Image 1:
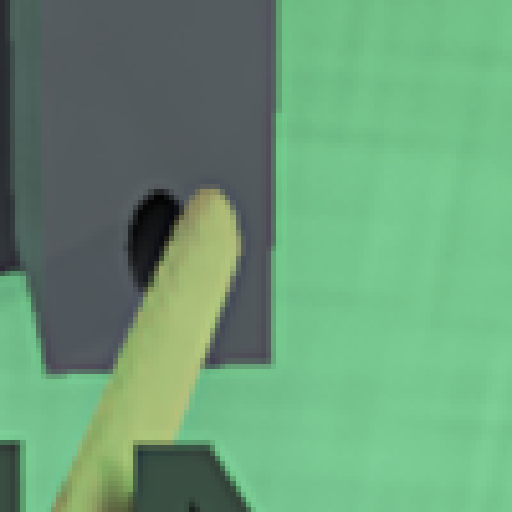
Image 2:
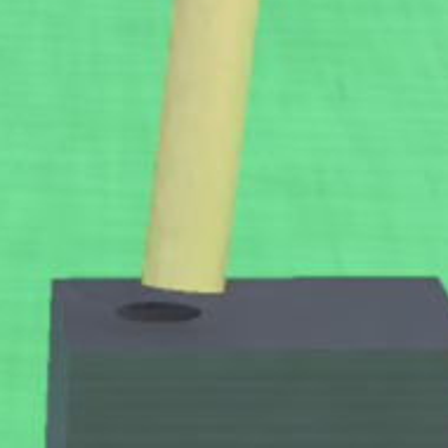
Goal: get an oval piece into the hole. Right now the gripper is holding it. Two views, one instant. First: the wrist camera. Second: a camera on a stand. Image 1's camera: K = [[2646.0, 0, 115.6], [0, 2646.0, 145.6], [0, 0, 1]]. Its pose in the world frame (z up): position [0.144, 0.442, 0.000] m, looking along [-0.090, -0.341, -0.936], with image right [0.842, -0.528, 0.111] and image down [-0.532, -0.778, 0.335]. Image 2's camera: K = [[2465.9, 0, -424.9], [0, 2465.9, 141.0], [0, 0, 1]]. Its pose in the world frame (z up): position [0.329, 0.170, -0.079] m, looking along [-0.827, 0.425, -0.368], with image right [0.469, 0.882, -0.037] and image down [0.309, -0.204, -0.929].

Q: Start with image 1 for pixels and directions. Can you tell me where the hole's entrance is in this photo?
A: (159,246)
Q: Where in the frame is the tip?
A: (208,244)
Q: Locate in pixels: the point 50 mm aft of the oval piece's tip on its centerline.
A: (127,448)
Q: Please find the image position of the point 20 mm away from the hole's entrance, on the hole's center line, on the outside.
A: (190,339)
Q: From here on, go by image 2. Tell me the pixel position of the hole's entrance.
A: (158,312)
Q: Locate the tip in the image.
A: (182,286)
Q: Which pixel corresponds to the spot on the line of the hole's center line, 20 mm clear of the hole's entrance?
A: (166,159)
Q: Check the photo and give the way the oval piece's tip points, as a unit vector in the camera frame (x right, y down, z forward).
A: [-0.08, 0.99, 0.13]
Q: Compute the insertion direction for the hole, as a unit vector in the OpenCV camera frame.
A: [0.04, 0.93, 0.37]
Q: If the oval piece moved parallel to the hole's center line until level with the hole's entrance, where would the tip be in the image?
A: (180,324)
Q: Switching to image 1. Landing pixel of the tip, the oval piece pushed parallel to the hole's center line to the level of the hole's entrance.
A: (199,222)
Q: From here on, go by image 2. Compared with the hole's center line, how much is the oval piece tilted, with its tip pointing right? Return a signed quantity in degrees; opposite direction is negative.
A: -3
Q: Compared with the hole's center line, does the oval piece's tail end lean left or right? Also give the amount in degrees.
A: right, 3°
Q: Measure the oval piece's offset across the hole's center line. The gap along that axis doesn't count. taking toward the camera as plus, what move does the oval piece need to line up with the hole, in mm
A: -3.1 mm
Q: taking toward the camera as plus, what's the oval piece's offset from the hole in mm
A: +3.1 mm
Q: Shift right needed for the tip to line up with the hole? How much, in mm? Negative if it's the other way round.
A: -2.6
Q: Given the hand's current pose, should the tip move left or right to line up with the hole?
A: left
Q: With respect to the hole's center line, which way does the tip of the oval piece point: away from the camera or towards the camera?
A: towards
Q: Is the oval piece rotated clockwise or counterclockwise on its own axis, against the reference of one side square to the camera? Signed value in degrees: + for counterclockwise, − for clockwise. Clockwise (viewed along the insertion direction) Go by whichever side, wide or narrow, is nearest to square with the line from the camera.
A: +11
